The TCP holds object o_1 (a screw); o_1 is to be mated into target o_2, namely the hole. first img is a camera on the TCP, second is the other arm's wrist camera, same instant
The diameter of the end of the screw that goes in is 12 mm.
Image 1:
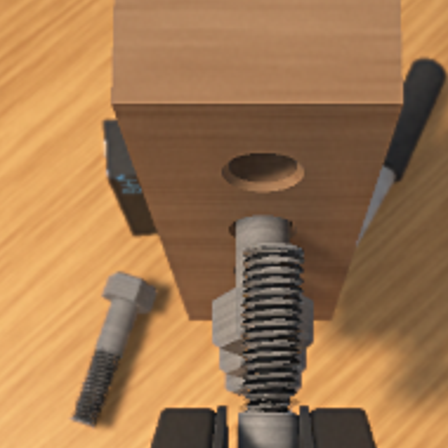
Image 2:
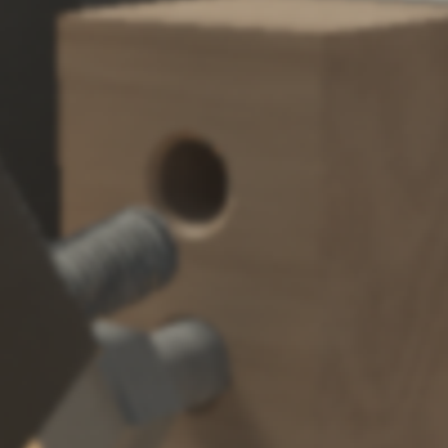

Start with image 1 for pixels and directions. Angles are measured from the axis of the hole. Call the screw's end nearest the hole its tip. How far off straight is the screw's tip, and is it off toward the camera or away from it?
8°, toward the camera

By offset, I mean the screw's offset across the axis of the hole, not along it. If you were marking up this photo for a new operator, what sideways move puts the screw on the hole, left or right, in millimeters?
Left, 2 mm

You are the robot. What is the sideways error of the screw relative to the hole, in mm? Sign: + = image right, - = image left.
+2 mm

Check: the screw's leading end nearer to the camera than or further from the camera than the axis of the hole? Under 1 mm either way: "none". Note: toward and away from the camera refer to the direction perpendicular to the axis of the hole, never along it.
further

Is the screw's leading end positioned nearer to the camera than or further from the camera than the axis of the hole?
further

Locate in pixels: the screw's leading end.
(273, 249)

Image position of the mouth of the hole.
(262, 173)

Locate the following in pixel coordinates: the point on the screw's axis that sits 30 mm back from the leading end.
(268, 408)

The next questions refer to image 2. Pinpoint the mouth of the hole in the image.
(188, 184)

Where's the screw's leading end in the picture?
(147, 247)

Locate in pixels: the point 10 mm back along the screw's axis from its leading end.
(98, 272)

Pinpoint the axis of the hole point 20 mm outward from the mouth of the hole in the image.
(95, 208)

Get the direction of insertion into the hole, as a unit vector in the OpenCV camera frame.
[0.60, -0.34, 0.72]

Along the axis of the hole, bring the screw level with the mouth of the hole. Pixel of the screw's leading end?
(200, 231)

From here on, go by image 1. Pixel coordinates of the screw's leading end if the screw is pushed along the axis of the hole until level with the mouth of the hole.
(273, 189)

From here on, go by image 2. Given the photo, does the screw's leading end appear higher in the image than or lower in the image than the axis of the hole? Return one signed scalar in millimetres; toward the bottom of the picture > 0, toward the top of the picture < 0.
7
